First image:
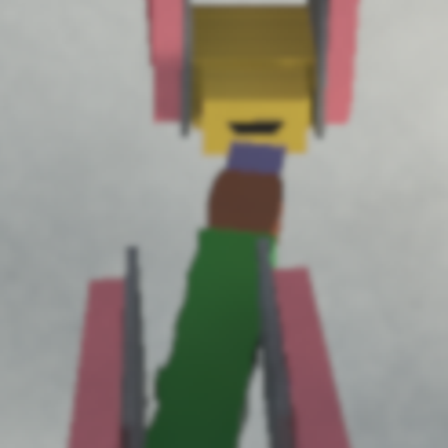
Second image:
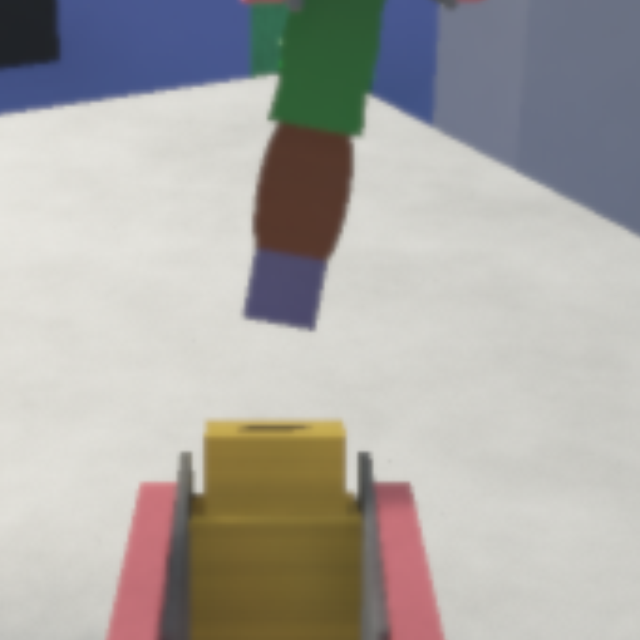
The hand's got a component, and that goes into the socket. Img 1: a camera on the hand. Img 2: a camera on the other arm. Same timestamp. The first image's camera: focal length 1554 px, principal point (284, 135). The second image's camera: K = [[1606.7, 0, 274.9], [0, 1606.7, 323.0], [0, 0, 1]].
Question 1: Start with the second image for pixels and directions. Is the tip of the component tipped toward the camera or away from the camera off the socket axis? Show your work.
If it were straight, the component would be seen about 83° from end-on
It's seen about 85° from end-on
Its rear end leans 85 - 83 = 2° away from the camera, so its tip points toward the camera
Final answer: Toward
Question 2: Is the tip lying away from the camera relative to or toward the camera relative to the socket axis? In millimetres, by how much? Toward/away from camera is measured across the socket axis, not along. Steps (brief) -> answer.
The second image: tip at (278, 324), socket at (274, 427)
The first image: tip at (258, 148), socket at (255, 128)
Let g be the gap along the axis, d the offset away from the second image's camera, and s the offset to the right in the second image
s ≈ 0.4 mm
In the second image it looks 10.4 mm out along the axis: 0.98 g + 0.19 d = 10.4
In the first image it looks 2.7 mm out along the axis: 0.56 g + 0.82 d - 0.1 s = 2.7
Solving: g = 11.5 mm, d = -4.5 mm
Final answer: 4.5 mm toward
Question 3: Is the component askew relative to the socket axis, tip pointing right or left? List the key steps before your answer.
Tip at (278, 324)
30 mm back along its center line: (333, 25)
If it were straight, that would be at (277, 19)
The difference has a component of 56.3 px right
At about 10.18 px/mm, that's 56.3 / 10.18 = 5.5 mm
Its rear end leans asin(5.5 / 30) = 11° that way, so its tip points left
Final answer: Left
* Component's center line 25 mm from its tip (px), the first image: (231, 275)
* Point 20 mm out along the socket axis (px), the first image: (264, 217)
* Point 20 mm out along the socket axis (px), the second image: (273, 235)
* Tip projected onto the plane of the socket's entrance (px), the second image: (278, 436)
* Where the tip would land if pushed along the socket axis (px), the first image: (254, 100)
